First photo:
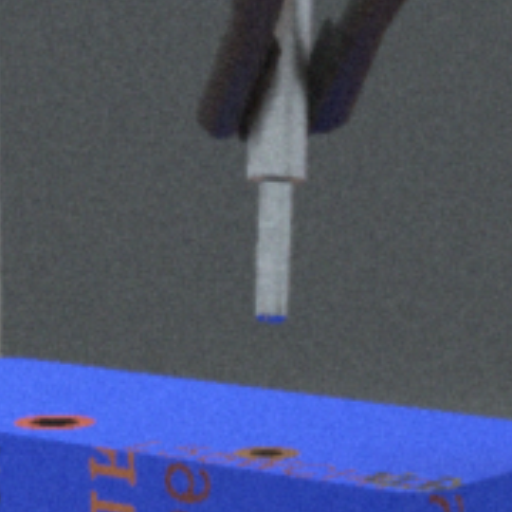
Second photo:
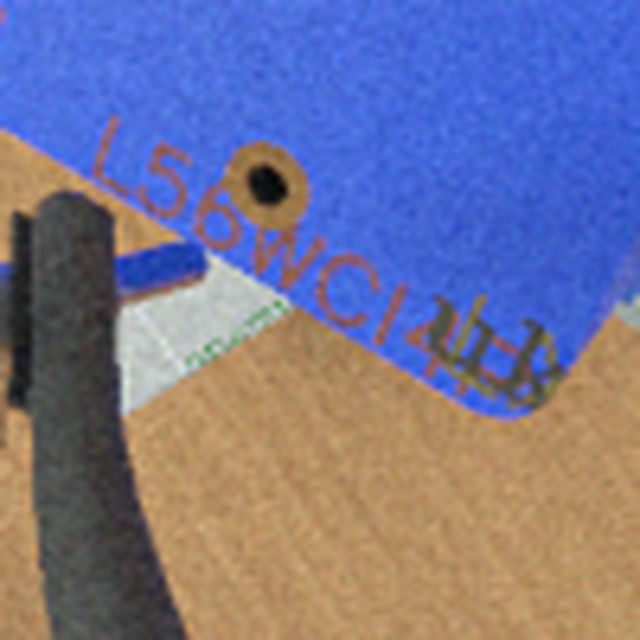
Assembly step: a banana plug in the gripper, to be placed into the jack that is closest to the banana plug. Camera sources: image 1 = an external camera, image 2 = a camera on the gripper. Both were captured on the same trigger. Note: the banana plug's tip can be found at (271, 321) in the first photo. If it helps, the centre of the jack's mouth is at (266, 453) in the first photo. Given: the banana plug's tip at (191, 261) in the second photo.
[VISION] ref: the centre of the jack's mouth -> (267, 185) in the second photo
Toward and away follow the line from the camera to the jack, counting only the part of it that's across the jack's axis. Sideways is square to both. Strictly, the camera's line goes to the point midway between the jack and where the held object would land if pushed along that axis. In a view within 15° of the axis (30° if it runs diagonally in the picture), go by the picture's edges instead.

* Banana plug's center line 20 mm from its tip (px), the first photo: (277, 164)
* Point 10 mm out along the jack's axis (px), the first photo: (266, 375)
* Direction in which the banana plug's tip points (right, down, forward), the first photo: [-0.05, 0.99, -0.14]
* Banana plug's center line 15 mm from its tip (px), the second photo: (102, 286)
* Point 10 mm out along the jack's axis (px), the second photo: (218, 224)
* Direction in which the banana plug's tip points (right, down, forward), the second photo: [0.53, -0.02, 0.85]
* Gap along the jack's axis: 17.0 mm
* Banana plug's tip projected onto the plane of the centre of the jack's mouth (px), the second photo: (276, 192)
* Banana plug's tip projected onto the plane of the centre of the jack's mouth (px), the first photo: (272, 454)
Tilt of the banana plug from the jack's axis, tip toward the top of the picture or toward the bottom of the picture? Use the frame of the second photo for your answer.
Down
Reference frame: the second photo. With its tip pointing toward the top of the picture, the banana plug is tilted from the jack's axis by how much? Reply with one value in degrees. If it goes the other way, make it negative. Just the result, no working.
-10.9
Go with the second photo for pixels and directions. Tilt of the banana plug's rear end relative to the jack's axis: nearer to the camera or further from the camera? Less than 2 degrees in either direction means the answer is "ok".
Nearer
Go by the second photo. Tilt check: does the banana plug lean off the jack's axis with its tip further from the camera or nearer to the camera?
Further
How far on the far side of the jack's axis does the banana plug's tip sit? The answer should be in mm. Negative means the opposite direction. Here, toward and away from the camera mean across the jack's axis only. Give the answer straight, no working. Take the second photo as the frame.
-0.3
